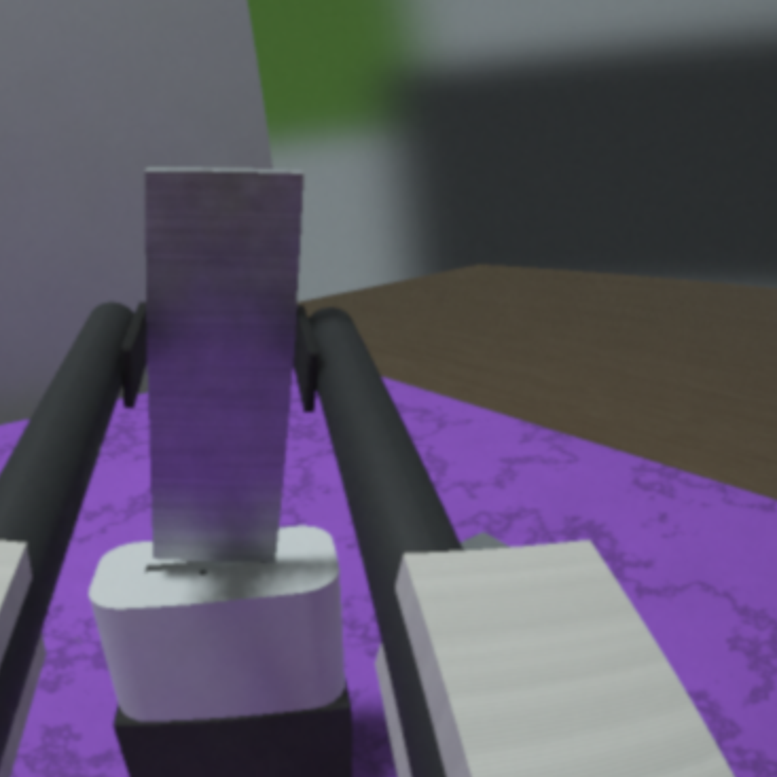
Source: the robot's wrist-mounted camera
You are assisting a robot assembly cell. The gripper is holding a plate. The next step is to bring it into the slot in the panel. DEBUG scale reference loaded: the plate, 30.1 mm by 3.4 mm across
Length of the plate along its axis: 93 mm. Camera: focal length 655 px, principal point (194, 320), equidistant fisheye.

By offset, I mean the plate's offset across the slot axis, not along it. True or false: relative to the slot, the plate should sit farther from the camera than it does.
True
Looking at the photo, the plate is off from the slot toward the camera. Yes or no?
Yes
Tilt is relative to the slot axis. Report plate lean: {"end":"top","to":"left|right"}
{"end":"top","to":"right"}
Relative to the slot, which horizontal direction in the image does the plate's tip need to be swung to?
Right
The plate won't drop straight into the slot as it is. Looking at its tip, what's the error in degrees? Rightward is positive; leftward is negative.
-8°
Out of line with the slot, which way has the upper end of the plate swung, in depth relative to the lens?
Toward the lens
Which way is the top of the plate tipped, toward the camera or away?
toward
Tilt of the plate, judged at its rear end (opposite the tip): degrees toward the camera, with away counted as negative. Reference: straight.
11°
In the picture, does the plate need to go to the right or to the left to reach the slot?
It needs to go to the left.
